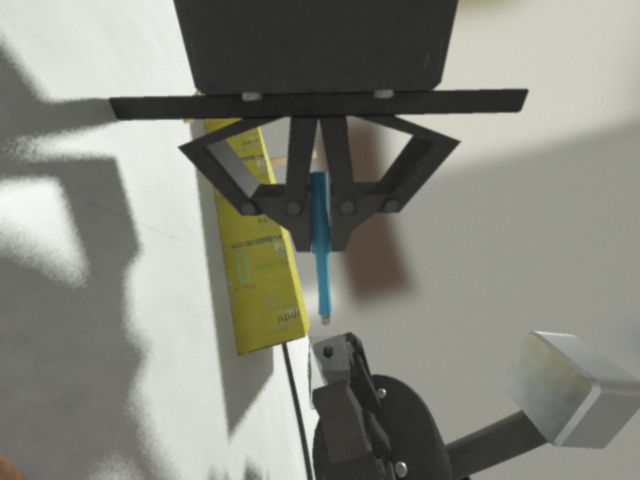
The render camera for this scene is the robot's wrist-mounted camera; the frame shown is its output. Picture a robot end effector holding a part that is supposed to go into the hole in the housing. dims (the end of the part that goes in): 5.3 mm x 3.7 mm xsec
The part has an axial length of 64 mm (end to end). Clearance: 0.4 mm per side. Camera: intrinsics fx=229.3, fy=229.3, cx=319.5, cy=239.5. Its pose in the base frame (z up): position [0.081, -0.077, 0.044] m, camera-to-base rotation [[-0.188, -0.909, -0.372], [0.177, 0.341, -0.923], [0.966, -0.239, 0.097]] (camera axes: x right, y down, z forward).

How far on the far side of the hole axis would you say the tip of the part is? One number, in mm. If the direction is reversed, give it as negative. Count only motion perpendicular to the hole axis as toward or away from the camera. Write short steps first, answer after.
Leading end at [326, 322], hole at [327, 351]
Gap along the axis ≈ 10.9 mm
Pushed straight in, it lands at [326, 342]
Its miss has a component of 9.6 px to the far side
Scale that way ≈ 1.79 px/mm
Offset = 9.6 / 1.79 = 5.4 mm
Final answer: 5.4

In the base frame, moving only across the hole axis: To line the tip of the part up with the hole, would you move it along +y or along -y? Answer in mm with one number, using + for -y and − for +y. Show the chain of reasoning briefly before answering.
Move right ≈ 0.3 mm, along [-0.15, 0.18, 0.97]
Move to the far side ≈ -5.4 mm, along [-0.03, -0.98, 0.18]
y: 0.3 × 0.18 + -5.4 × -0.98 = 5.3 mm
Final answer: -5.3

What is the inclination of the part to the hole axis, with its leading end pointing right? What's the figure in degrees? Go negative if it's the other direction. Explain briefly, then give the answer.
Leading end at [326, 322]
50 mm back along its center line: [319, 207]
If it were straight, that would be at [322, 210]
The difference has a component of 3.7 px left
At about 2.57 px/mm, that's 3.7 / 2.57 = 1.4 mm
Its tail end leans asin(1.4 / 50) = 2° that way, so its leading end points right
Final answer: 2

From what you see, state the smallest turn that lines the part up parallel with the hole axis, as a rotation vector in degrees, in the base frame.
[-2, 1, 16]

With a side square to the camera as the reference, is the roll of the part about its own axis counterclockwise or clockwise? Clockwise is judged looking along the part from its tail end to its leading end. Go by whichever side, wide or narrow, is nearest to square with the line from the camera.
clockwise

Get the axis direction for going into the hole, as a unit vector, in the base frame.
[-0.99, 0.00, -0.15]

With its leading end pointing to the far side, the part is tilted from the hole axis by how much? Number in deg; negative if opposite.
-16

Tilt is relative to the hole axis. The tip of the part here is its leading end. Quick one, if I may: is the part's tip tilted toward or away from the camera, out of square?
Toward
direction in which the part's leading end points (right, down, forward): [0.06, 0.99, 0.08]
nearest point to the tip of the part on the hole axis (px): [327, 331]
